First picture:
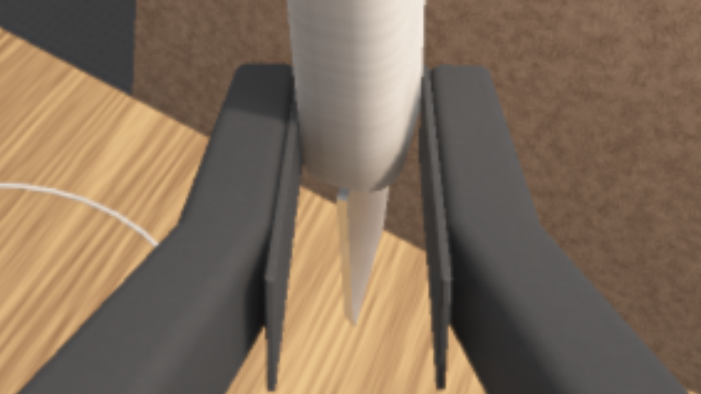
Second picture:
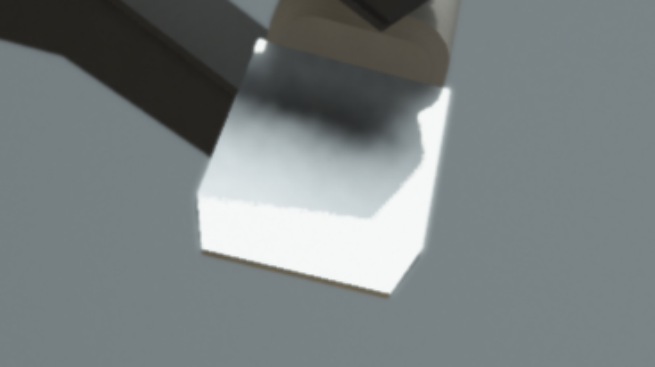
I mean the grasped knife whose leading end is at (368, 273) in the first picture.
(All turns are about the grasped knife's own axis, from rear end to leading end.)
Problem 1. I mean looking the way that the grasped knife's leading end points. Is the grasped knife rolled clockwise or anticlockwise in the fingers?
Clockwise
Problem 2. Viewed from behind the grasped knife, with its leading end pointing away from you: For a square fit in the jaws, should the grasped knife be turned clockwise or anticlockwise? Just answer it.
Anticlockwise
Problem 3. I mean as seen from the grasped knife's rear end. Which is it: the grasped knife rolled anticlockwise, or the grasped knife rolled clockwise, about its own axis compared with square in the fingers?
Clockwise
